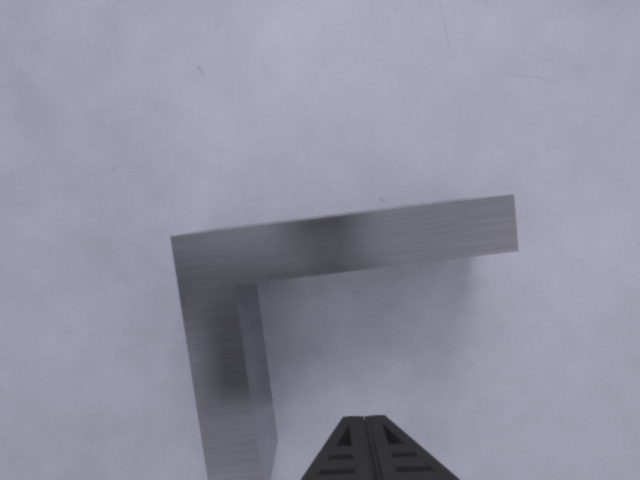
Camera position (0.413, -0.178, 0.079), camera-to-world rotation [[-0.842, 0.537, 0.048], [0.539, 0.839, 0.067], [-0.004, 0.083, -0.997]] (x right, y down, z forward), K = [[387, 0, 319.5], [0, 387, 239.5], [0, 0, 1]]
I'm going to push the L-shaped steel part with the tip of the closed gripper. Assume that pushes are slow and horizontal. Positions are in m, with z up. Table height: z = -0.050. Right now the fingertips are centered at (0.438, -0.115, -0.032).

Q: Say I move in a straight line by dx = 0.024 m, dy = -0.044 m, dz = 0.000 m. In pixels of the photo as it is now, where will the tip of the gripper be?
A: (216, 350)

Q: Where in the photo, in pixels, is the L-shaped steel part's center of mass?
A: (297, 296)

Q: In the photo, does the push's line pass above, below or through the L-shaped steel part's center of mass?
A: Below it

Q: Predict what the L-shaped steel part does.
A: It slides, and turns clockwise by about 25° (seen from above).
